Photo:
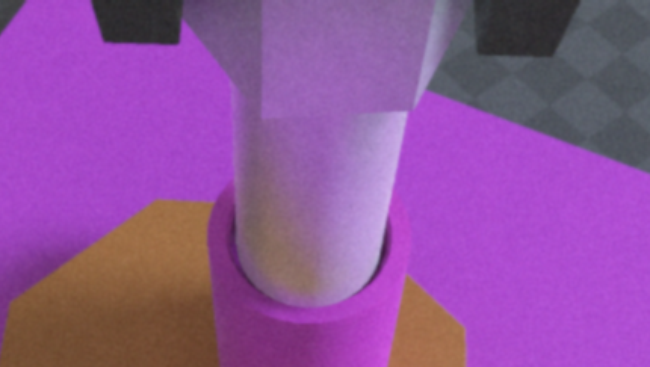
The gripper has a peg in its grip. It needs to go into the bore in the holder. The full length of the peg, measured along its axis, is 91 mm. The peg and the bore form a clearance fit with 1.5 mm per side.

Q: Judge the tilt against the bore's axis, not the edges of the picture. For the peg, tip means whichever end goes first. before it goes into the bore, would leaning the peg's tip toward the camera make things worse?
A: no

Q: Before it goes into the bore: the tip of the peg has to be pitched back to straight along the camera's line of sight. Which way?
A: Toward the lens

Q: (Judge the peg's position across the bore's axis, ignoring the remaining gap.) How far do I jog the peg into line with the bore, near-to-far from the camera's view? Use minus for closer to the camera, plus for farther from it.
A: +3.0 mm
